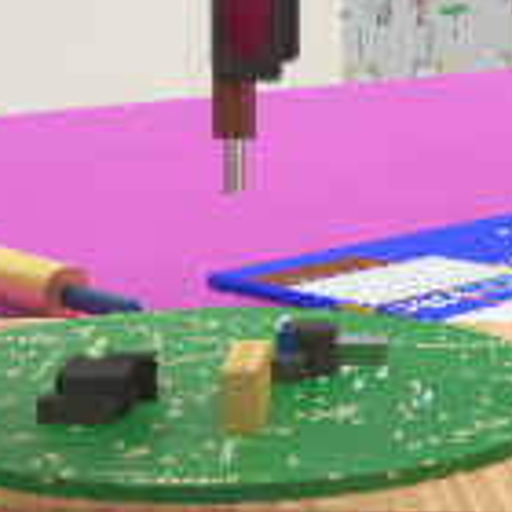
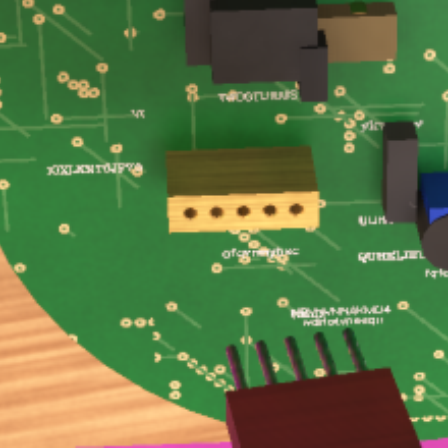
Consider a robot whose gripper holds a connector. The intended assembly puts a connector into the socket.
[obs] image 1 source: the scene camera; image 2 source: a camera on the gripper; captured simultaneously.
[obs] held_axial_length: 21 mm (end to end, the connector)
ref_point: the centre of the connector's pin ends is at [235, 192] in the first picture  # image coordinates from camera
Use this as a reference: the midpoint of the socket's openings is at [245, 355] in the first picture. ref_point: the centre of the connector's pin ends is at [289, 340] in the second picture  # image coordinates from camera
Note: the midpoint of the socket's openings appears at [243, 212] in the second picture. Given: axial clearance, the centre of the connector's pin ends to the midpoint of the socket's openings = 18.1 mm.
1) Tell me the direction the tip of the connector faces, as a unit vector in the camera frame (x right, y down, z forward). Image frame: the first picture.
[0.00, 1.00, -0.04]
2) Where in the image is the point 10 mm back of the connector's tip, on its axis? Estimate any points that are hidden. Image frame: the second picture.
[319, 430]
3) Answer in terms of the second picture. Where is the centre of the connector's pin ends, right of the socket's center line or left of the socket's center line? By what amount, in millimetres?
2.8 mm right
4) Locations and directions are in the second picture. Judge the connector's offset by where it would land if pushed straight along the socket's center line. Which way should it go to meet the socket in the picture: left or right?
Left
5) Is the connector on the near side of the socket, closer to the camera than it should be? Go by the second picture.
Yes
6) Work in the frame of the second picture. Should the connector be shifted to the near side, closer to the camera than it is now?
No
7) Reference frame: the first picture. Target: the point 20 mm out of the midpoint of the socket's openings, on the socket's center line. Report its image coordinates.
[243, 179]
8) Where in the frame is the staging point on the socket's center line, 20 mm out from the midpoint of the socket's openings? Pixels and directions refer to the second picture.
[259, 369]
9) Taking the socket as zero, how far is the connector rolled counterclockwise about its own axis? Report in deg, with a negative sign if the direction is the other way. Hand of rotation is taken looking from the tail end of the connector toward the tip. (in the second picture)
0
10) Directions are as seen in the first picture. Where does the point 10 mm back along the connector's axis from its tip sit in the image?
[234, 103]
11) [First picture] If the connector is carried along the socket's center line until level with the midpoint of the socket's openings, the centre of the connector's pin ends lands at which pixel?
[236, 349]
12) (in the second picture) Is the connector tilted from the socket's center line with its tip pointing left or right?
Left
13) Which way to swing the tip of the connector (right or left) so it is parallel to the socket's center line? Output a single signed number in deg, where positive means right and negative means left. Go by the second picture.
8
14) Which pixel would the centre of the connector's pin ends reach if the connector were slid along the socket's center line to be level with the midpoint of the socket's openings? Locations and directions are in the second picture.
[271, 200]
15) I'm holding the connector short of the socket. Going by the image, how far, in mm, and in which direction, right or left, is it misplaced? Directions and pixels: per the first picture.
0.9 mm, left
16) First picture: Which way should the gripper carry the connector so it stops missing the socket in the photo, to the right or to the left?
It should carry it to the right.
